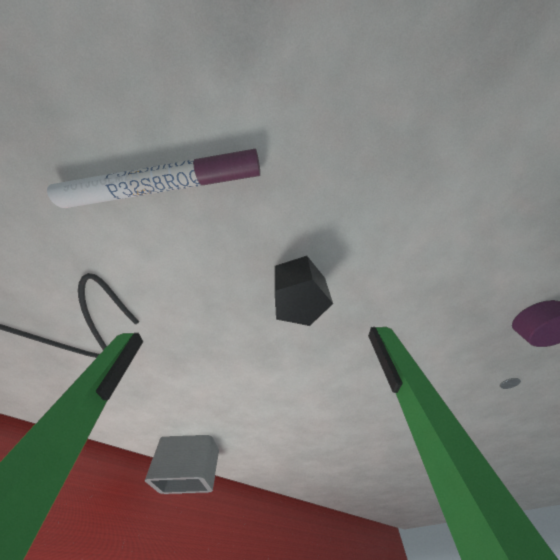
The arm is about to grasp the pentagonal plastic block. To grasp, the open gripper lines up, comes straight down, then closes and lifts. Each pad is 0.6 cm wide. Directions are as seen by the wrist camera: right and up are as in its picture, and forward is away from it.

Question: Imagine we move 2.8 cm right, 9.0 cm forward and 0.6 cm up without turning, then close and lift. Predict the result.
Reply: It's held firmly, and lifts cleanly.

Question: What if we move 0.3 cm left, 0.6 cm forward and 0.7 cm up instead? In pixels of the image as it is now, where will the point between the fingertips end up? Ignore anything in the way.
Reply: [249, 315]

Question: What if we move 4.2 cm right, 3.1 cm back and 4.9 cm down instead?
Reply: [392, 533]

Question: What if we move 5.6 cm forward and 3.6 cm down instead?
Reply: [264, 368]

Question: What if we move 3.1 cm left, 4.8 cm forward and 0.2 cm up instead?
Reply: [213, 312]
